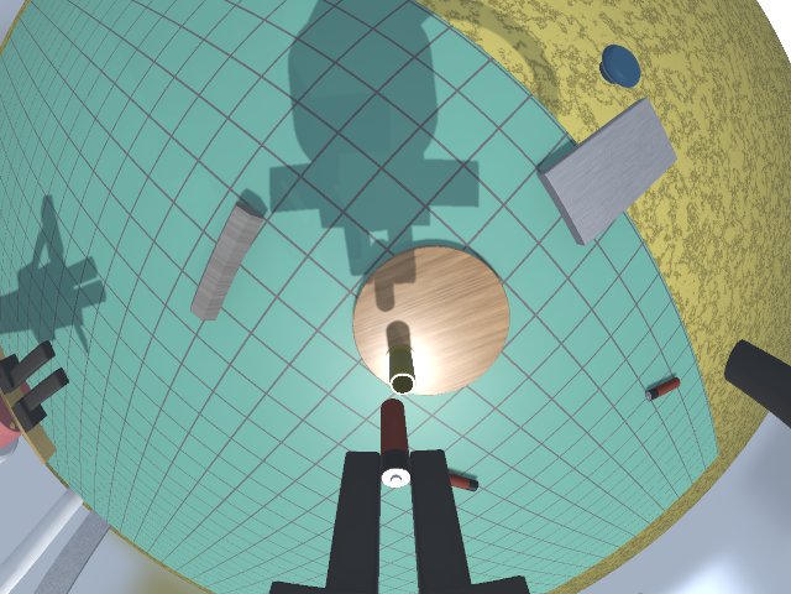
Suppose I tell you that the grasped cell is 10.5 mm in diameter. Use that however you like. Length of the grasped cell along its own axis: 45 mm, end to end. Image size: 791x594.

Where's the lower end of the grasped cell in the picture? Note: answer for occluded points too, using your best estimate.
[392, 407]
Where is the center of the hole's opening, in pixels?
[402, 384]
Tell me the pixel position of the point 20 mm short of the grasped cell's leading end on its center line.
[393, 435]
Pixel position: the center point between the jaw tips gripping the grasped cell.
[395, 461]
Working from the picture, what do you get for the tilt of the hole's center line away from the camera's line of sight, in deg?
31.8
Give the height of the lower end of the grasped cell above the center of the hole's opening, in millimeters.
25
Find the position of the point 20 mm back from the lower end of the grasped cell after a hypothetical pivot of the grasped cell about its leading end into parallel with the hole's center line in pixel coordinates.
[392, 436]
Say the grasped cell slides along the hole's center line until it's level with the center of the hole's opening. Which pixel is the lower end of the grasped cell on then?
[392, 379]
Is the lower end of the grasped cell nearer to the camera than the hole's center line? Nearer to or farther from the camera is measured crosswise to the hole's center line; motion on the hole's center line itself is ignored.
Yes
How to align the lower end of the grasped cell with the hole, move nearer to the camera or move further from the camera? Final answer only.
Further
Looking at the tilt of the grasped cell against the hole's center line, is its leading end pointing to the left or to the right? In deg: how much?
1.1° left
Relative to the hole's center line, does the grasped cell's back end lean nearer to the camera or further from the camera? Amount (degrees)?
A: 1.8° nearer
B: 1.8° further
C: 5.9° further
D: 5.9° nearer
A
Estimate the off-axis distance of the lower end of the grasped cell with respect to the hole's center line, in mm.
6
